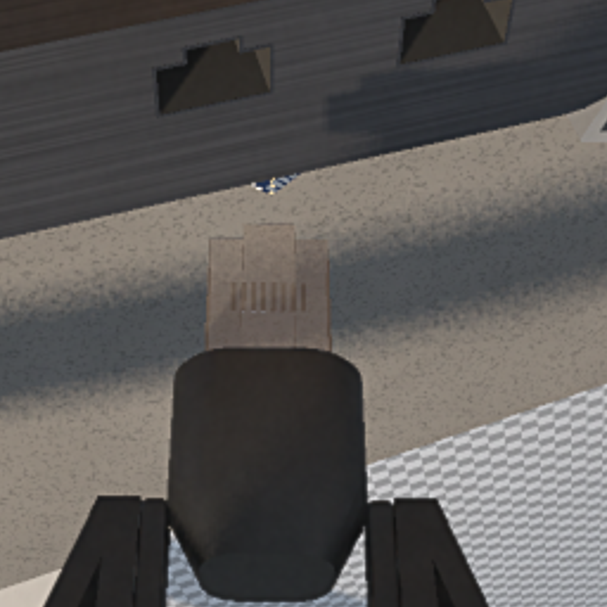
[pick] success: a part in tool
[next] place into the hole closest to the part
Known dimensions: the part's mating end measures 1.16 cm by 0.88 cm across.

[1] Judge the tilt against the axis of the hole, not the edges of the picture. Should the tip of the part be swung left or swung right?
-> It should be swung left.

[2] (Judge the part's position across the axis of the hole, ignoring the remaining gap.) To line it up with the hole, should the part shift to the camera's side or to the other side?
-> the camera's side

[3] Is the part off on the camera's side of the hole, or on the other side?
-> the other side

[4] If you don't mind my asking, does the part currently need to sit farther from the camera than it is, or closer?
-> closer

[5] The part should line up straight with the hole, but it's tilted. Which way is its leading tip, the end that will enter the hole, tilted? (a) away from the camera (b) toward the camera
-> a

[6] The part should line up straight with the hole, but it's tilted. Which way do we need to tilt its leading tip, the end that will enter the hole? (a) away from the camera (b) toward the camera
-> b
